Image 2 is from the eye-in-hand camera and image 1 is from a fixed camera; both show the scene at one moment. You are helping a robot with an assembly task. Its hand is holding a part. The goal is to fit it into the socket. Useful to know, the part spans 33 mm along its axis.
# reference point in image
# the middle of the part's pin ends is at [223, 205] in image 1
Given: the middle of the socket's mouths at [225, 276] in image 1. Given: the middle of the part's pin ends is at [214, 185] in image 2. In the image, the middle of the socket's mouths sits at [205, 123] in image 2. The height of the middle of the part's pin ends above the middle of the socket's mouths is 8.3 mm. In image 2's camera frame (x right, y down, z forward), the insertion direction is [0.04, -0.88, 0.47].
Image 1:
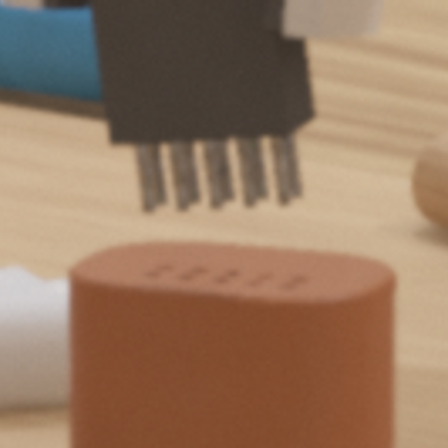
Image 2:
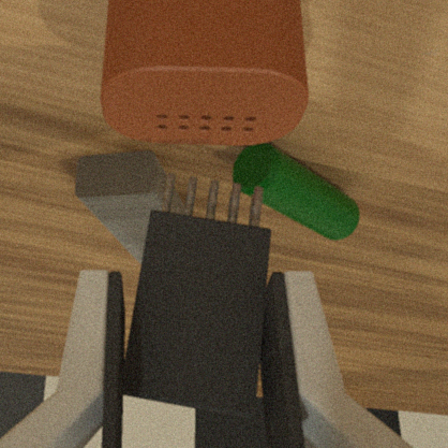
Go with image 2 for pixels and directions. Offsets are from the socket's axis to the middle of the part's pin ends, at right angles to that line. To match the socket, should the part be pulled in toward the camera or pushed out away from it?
Pulled in
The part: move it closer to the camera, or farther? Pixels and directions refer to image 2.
Closer
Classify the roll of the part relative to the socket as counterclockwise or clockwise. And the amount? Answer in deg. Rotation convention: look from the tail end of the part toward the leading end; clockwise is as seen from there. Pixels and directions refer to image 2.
0°
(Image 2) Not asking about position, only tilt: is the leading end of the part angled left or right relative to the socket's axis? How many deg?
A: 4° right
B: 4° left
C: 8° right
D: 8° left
C
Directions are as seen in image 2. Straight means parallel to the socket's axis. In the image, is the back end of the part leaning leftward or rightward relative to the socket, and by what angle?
Leftward, 8°
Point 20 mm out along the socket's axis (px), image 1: [225, 73]
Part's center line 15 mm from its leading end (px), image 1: [202, 51]
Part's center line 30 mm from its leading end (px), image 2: [188, 380]
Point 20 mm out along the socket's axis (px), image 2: [205, 244]
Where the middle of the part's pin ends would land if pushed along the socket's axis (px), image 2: [213, 139]
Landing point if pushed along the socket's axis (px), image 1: [223, 289]
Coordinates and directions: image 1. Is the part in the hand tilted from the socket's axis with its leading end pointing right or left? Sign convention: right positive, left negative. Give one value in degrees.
8
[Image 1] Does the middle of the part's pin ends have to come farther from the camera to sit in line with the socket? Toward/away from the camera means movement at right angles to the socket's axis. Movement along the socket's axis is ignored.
Yes
